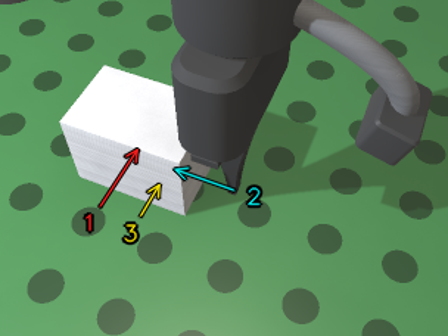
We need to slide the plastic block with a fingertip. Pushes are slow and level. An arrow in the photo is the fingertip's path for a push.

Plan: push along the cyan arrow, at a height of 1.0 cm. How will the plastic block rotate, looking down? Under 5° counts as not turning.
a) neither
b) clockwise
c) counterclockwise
a
